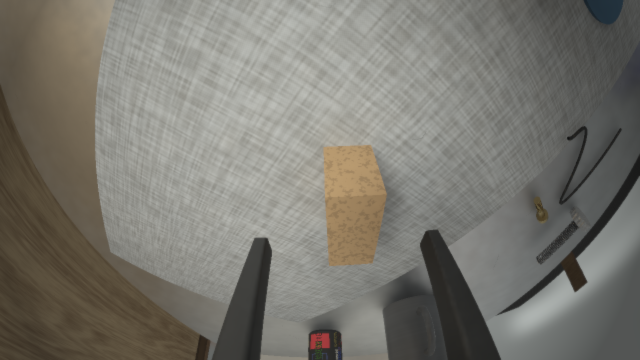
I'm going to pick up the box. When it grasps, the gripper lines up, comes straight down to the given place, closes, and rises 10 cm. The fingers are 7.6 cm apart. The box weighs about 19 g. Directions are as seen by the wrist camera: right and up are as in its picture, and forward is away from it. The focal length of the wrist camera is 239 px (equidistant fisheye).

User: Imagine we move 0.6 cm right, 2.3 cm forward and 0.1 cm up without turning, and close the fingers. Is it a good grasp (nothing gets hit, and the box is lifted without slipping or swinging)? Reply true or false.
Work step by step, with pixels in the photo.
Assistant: Open fingertips: (288, 233) and (417, 227)
Their height above the table: 3.6 cm
Way in: clear.
The fingers overlap it by 0.6 cm from their tips.
Width at the pads: 2.8 cm
Once gripped, the pads press on it head-on.
Weight: about 19 g
Center of mass: (349, 208), 0.4 cm horizontally from the middle of where it's gripped
The pads can hold that.
Answer: true
